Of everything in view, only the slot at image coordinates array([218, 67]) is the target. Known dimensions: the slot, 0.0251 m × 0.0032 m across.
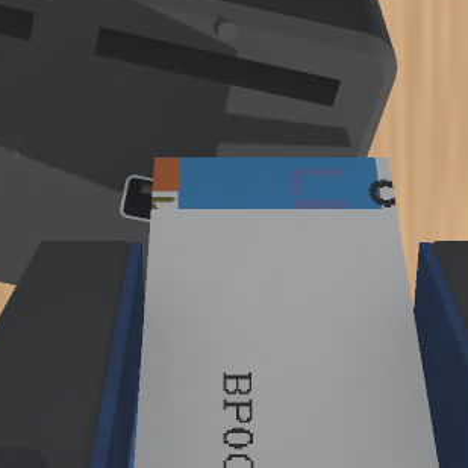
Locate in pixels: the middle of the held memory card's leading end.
(270, 162)

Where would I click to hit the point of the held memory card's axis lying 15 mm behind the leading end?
(277, 291)

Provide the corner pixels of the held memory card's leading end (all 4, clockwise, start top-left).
(154, 156), (387, 156), (385, 168), (155, 168)

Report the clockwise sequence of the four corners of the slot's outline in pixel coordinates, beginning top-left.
(99, 26), (341, 80), (332, 106), (94, 54)

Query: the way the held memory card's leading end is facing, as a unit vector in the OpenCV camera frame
[0.00, -0.71, 0.70]

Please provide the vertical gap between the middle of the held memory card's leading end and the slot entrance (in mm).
3.0

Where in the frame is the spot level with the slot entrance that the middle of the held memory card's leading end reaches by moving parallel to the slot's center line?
(270, 147)

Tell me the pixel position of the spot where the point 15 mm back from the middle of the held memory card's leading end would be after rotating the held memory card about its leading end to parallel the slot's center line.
(273, 255)

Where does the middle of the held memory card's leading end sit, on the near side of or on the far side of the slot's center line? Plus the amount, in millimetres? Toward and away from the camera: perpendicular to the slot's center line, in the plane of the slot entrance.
9.4 mm to the far side

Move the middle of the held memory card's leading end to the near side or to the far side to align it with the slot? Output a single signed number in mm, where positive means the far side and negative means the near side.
-9.4

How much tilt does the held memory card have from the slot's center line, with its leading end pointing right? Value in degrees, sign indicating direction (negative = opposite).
-2

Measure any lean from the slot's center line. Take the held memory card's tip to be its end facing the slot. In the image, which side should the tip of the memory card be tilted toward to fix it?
Right

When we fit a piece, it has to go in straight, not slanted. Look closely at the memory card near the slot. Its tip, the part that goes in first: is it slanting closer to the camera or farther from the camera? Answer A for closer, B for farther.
A

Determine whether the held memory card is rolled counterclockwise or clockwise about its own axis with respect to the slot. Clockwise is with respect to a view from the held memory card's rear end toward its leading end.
Counterclockwise

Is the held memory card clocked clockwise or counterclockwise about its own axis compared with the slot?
Counterclockwise

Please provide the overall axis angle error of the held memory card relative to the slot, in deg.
19
